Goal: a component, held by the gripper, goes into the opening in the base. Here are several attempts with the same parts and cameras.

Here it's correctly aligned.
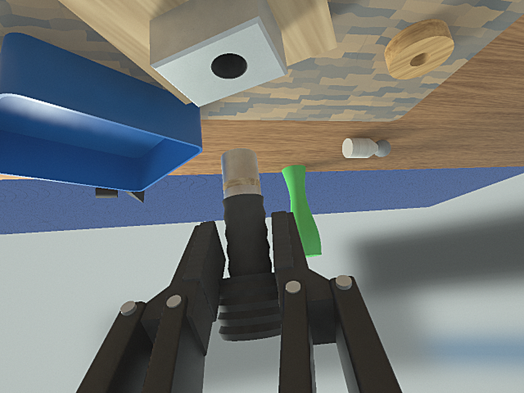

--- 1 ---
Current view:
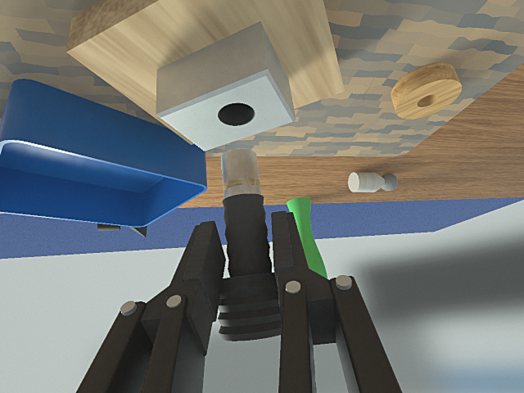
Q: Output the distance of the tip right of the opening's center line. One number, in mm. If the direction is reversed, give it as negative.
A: -1
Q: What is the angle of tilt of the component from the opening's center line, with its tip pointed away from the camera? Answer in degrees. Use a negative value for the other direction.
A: -4
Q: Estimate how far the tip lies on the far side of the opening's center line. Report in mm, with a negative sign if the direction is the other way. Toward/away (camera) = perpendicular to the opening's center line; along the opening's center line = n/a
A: -3

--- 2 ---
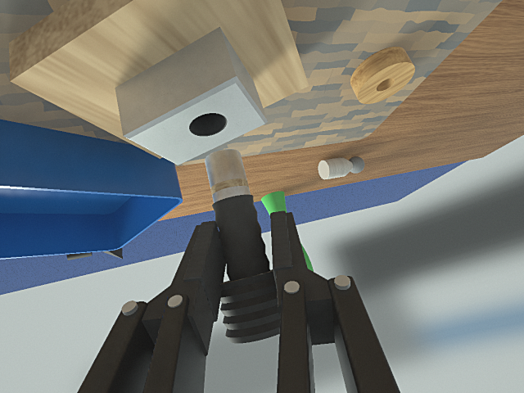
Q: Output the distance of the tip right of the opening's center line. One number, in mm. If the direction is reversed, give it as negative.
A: 3
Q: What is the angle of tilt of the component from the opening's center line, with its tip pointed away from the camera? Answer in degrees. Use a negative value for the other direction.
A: -7
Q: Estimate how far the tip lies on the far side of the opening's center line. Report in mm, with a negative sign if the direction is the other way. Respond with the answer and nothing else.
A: -4

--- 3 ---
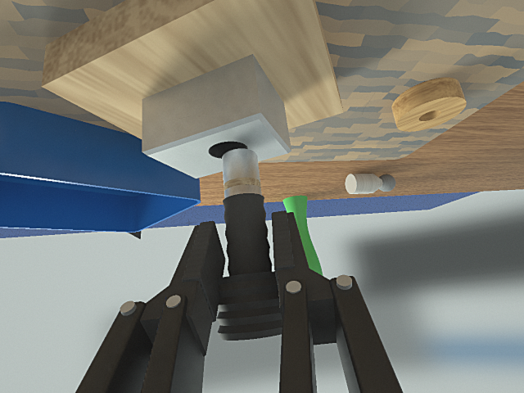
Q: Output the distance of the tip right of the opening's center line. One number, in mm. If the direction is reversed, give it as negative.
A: 5
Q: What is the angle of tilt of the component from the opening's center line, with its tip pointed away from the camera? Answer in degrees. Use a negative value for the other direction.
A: 2
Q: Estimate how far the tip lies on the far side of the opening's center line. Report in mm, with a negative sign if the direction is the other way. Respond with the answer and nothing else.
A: -1

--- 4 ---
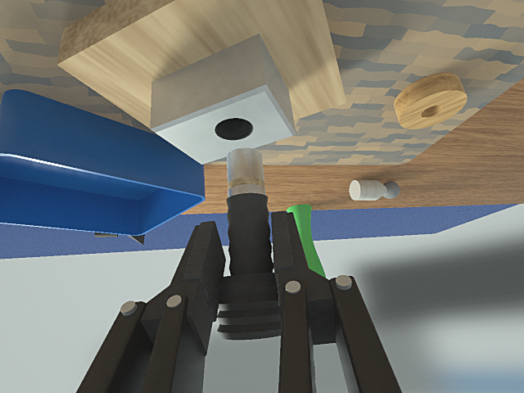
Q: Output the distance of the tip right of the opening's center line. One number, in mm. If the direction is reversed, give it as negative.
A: 4
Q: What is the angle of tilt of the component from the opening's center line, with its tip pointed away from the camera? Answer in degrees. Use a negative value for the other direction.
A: -4
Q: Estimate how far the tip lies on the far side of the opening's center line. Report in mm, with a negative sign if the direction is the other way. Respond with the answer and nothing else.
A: 0

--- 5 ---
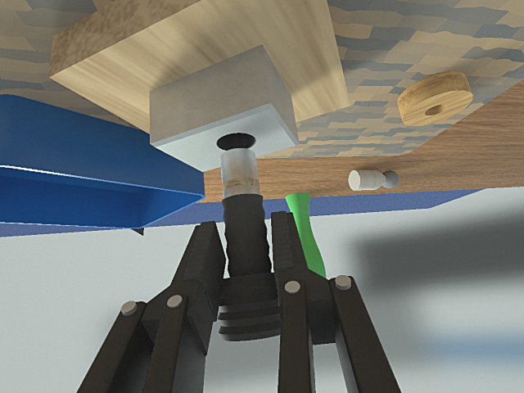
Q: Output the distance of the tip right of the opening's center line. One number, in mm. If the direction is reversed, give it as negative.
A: 0
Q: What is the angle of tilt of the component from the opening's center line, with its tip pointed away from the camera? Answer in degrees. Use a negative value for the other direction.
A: 0
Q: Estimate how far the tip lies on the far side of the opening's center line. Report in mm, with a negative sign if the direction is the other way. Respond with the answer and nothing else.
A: 0

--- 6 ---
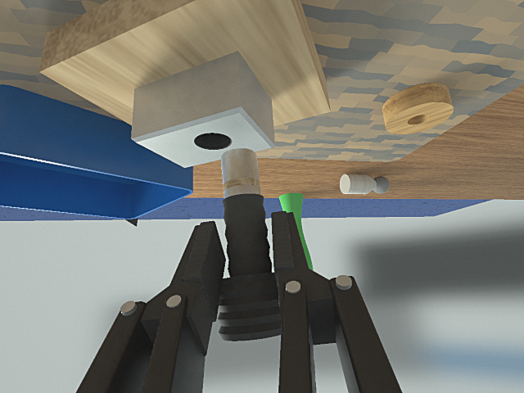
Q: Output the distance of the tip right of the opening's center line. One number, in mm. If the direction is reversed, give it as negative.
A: 13
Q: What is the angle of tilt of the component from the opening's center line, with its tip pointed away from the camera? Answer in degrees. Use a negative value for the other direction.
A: 1
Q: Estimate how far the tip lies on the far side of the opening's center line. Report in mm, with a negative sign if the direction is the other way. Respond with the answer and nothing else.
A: -9
